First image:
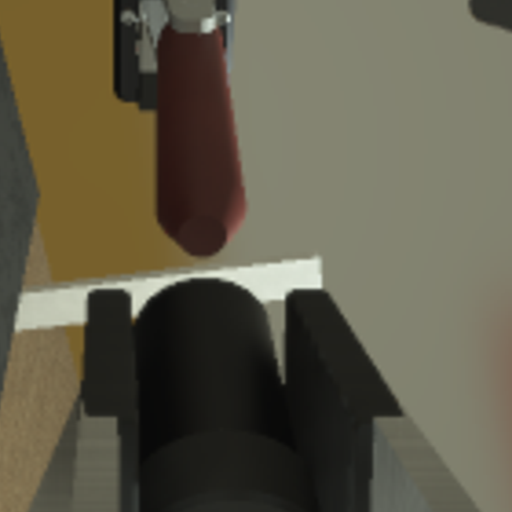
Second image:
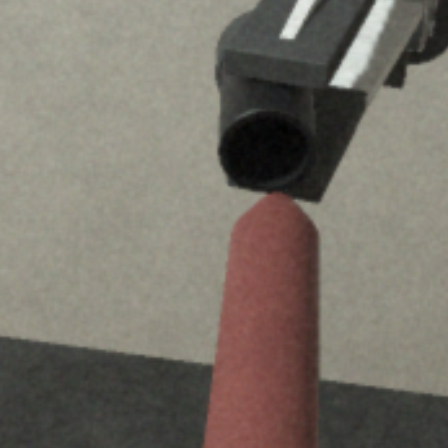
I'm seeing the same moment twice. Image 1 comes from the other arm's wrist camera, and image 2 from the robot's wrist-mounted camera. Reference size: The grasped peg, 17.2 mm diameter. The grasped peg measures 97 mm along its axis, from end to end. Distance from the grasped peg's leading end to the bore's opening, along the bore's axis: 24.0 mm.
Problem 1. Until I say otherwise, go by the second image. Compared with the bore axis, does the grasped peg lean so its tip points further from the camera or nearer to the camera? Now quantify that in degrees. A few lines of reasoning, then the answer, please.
If it were straight, the grasped peg would be seen about 36° from end-on
It's seen about 34° from end-on
Its back end leans 36 - 34 = 2° nearer to the camera, so its tip points further from the camera
=> further, 2°
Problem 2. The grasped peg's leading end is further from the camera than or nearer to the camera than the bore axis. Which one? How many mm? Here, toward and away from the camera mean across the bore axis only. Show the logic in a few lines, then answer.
The second image: tip at (277, 212), bore at (267, 153)
The first image: tip at (202, 236), bore at (201, 330)
Let g be the gap along the axis, d the offset away from the second image's camera, and s the offset to the right in the second image
s ≈ 1.7 mm
In the second image it looks 11.4 mm out along the axis: 0.54 g + 0.84 d - 0.01 s = 11.4
In the first image it looks 2.2 mm across the axis (right is positive): -0.99 d + 0.17 s = 2.2
Solving: g = 24.1 mm, d = -1.9 mm
=> nearer, 1.9 mm
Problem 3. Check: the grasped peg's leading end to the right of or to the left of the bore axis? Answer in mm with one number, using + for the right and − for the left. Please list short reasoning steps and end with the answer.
Tip at (277, 212), bore at (267, 153)
Gap along the axis ≈ 24.0 mm
Pushed straight in, it lands at (275, 145)
Its miss has a component of 7.6 px to the right
Scale that way ≈ 4.61 px/mm
Offset = 7.6 / 4.61 = 1.6 mm
=> +1.6
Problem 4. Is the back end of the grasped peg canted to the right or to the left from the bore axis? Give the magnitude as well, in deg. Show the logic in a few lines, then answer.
Tip at (277, 212)
50 mm back along its center line: (265, 386)
If it were straight, that would be at (283, 397)
The difference has a component of 17.3 px to the left
At about 6.21 px/mm, that's 17.3 / 6.21 = 2.8 mm
Its back end leans asin(2.8 / 50) = 3° that way, so its tip points to the right
=> left, 3°
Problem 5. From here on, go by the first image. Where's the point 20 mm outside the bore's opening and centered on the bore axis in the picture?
(192, 257)
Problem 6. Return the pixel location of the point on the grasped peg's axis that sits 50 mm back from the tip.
(195, 119)
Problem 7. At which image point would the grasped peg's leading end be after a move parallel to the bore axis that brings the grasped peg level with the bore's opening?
(214, 322)
